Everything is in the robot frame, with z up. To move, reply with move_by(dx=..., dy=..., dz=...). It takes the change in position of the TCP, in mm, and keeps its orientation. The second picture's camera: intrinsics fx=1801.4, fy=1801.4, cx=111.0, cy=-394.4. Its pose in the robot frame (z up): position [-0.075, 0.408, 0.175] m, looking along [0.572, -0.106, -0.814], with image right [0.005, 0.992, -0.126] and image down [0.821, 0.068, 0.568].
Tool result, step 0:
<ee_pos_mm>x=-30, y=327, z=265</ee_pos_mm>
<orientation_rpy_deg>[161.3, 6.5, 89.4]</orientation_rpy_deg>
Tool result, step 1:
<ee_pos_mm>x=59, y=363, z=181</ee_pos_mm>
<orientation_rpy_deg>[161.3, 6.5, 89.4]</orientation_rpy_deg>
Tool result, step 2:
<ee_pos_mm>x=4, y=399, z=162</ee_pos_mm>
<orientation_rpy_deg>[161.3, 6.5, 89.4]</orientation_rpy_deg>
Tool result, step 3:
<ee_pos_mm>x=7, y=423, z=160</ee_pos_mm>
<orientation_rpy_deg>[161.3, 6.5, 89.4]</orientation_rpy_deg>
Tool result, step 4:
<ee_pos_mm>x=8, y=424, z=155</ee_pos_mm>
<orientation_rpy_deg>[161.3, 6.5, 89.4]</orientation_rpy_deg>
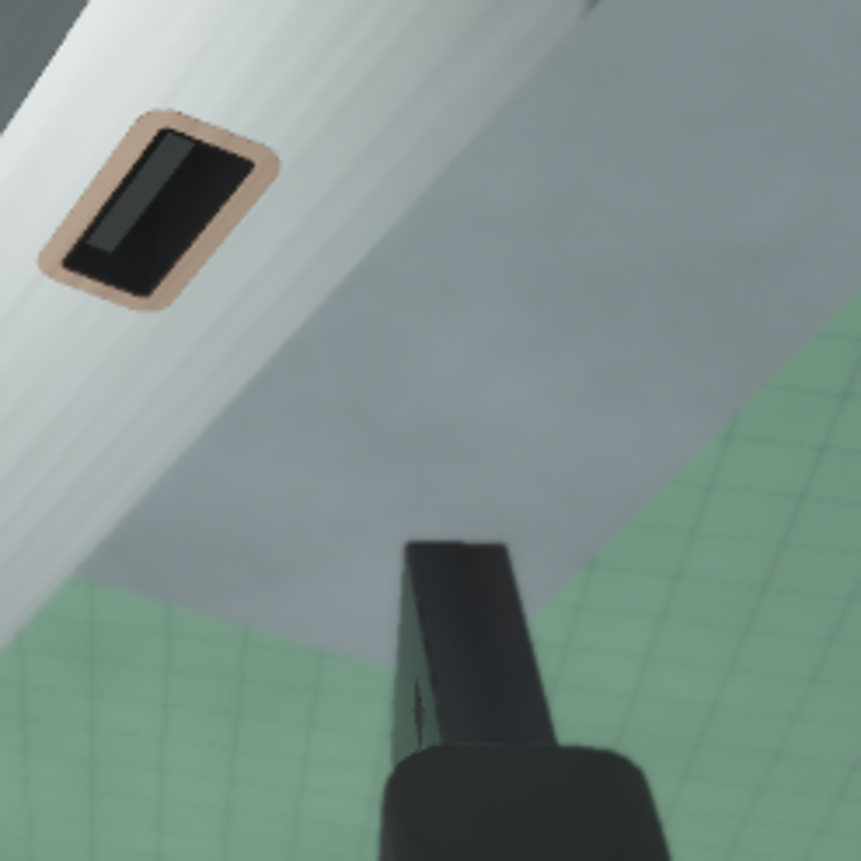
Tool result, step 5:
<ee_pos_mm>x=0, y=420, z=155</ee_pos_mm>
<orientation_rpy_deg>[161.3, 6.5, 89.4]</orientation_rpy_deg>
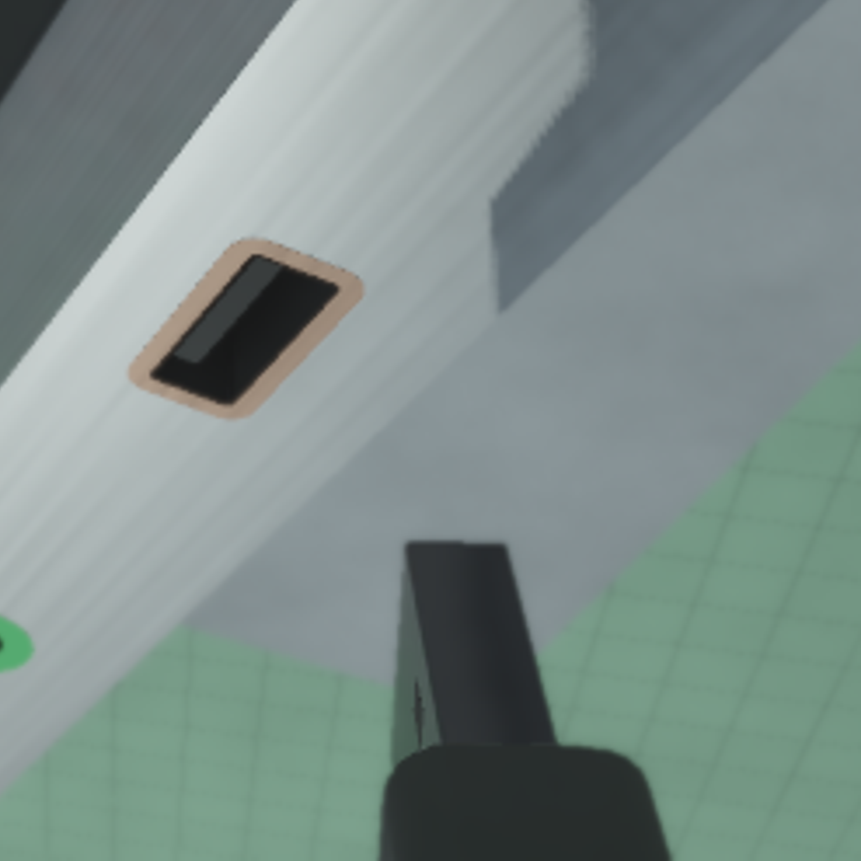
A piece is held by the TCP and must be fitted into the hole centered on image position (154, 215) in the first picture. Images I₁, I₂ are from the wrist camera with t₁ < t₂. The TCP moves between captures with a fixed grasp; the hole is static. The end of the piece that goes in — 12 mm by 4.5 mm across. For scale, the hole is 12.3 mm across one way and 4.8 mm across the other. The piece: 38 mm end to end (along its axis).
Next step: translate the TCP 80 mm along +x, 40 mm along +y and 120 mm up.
move_by(dx=80, dy=40, dz=120)

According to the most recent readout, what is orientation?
[161.3, 6.5, 89.4]

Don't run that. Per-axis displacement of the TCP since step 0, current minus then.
x=30, y=93, z=-110
